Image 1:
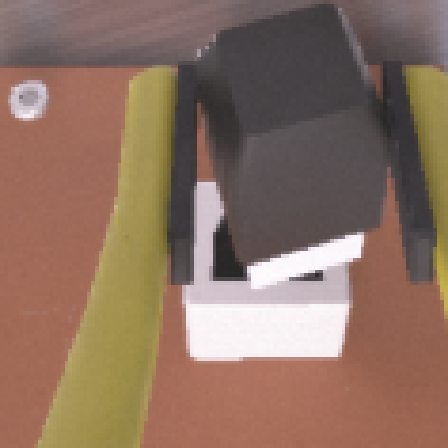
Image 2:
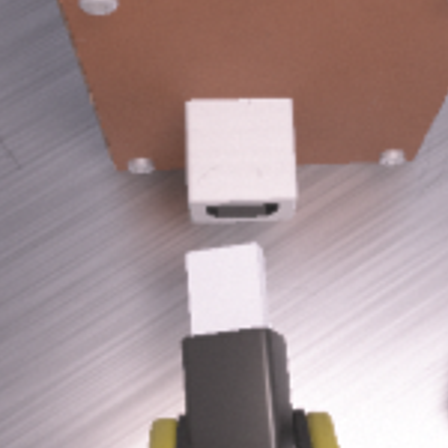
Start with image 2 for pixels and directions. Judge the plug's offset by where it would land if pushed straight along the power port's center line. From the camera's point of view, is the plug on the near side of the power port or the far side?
The near side.
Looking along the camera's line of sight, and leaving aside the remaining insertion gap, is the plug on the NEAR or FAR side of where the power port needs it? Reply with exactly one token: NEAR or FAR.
NEAR
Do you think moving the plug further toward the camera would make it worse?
Yes
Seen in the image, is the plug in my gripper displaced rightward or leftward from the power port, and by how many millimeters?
Leftward, 2.9 mm
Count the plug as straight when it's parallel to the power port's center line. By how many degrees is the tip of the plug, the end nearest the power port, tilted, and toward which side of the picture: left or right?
3° to the left
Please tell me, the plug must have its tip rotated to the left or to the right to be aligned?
To the right.
